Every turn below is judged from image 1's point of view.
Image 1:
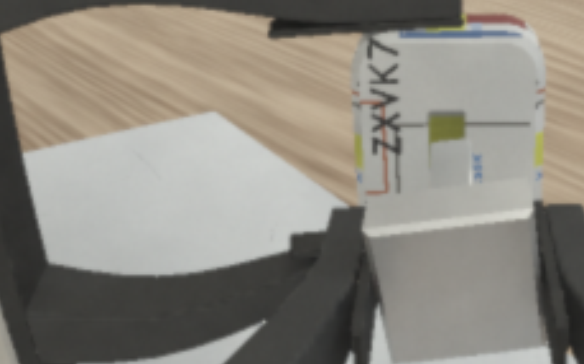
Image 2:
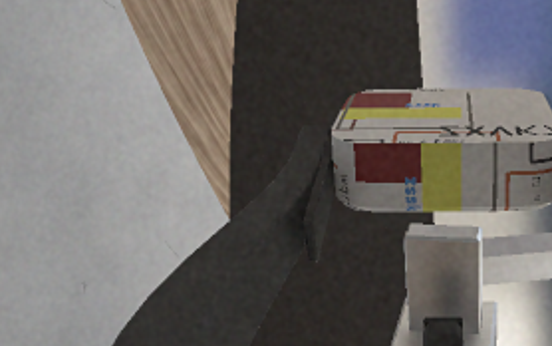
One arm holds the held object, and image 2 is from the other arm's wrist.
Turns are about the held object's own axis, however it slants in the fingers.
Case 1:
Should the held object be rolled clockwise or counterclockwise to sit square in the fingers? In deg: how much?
clockwise, 7°
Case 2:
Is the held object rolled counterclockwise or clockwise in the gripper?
counterclockwise
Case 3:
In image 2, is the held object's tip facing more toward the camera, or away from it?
toward
